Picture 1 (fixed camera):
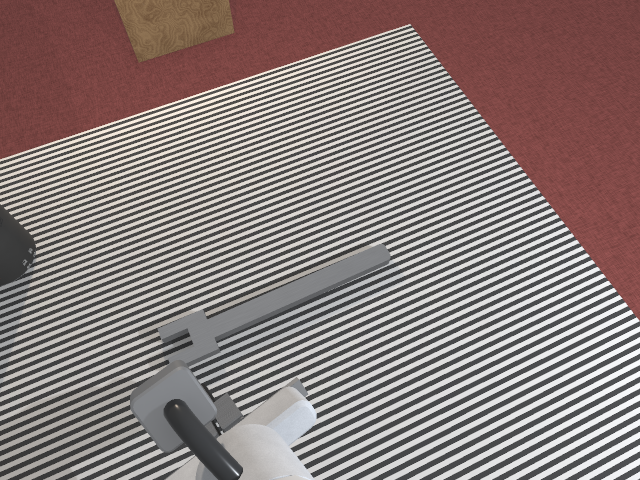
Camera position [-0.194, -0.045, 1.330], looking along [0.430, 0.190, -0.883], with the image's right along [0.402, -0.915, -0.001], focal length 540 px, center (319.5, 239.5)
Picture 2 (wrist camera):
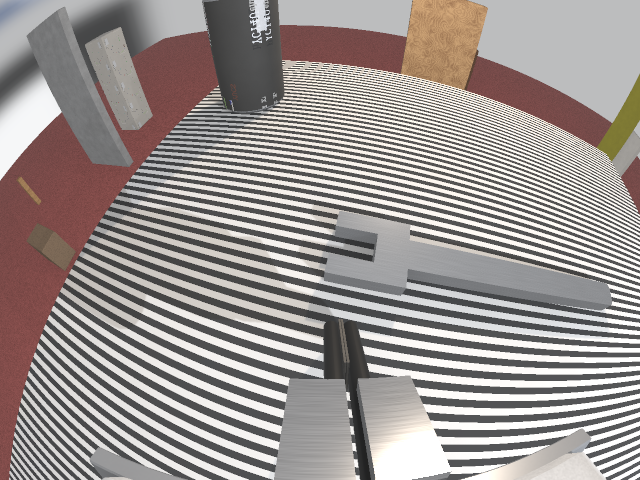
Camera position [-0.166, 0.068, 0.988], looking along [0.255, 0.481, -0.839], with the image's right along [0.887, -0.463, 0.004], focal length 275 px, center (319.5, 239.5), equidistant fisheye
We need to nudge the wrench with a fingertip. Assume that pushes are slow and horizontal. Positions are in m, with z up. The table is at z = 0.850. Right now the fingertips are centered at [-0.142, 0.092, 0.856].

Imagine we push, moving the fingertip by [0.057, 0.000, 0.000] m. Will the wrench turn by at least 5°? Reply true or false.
false
